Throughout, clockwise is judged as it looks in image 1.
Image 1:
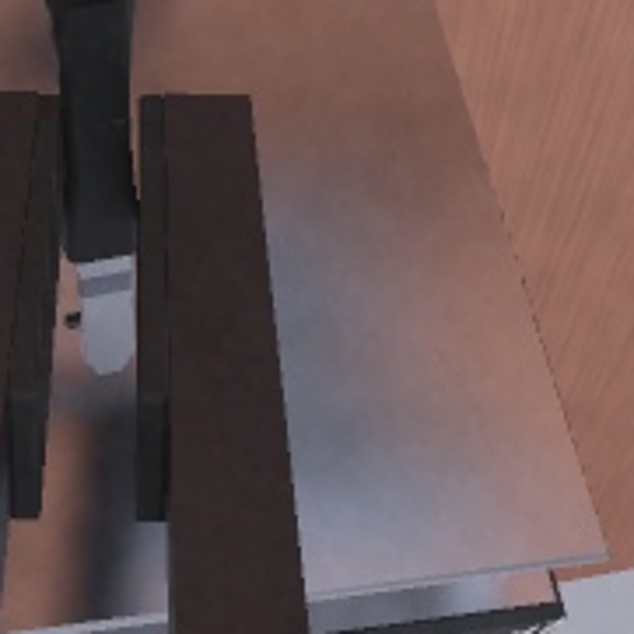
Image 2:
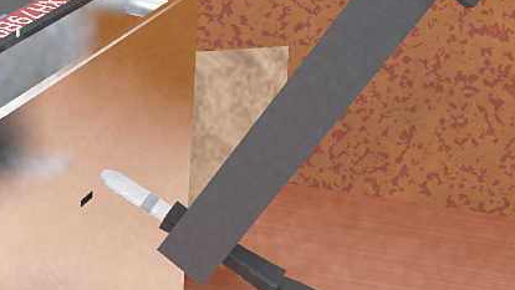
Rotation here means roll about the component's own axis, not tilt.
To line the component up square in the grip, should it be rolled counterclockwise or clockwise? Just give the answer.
Clockwise
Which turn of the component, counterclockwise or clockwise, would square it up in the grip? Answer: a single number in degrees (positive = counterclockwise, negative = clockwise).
-15
